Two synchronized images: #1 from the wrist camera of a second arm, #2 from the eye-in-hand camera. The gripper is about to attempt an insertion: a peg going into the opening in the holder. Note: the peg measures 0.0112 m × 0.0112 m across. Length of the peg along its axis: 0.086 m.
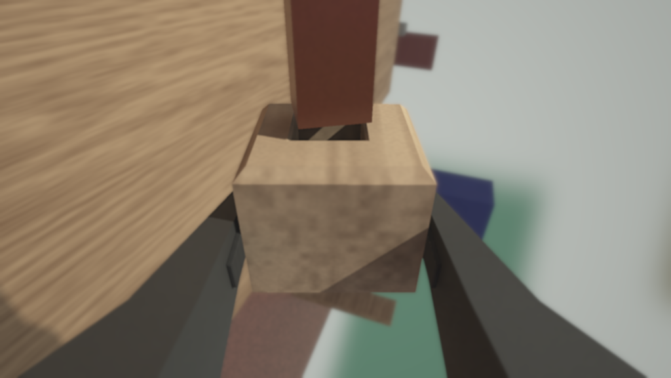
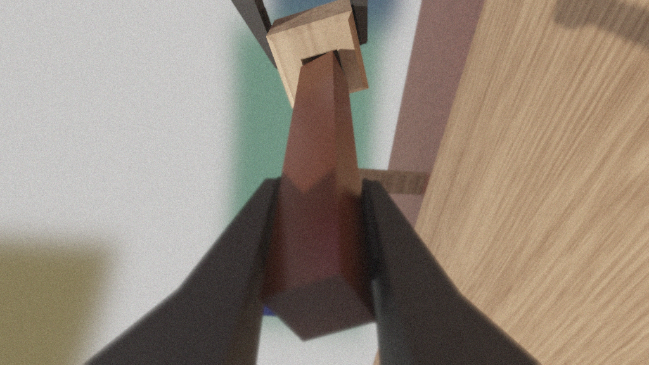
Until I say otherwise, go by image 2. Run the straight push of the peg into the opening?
No. Twist the peg 12° clockwise, as seen from its back end. Then guide it straight in.

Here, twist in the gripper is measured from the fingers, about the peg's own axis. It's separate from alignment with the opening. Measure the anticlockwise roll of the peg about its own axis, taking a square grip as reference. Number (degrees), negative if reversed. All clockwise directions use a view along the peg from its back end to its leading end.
29
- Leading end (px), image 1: (328, 111)
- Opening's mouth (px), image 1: (328, 122)
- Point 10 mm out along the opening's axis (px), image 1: (328, 61)
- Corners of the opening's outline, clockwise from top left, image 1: (296, 108), (361, 109), (366, 139), (290, 139)
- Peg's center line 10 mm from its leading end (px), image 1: (328, 46)
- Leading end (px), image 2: (324, 74)
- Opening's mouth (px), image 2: (324, 72)
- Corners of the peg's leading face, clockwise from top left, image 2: (300, 66), (332, 50), (347, 81), (317, 96)
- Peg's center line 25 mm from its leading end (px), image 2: (323, 107)
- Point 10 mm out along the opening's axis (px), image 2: (324, 83)
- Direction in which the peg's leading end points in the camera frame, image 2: [0.01, -0.60, 0.80]
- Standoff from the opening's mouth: 2.1 mm
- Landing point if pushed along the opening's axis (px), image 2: (324, 72)
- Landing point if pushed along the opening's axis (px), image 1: (328, 123)

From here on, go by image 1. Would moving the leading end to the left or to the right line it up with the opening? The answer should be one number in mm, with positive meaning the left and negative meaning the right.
0.0
